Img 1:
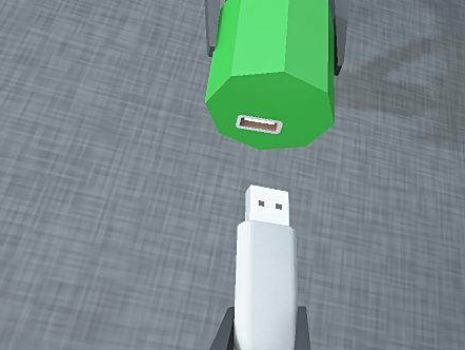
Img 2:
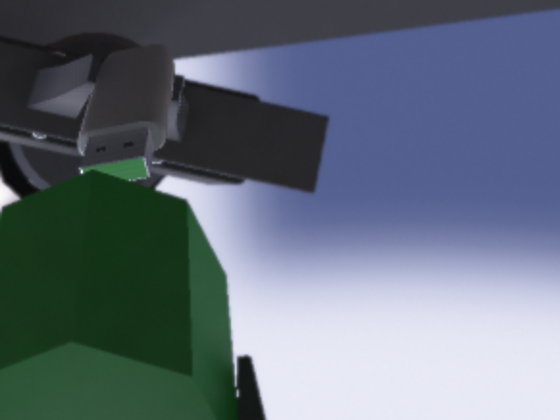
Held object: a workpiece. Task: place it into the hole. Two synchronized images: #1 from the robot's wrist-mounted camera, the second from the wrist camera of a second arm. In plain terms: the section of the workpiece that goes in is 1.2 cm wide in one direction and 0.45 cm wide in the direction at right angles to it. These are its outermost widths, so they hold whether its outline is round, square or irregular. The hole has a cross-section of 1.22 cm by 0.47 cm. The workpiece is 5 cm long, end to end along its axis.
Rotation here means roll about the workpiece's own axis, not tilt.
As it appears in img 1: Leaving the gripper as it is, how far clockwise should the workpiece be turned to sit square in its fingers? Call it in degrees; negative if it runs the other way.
-27
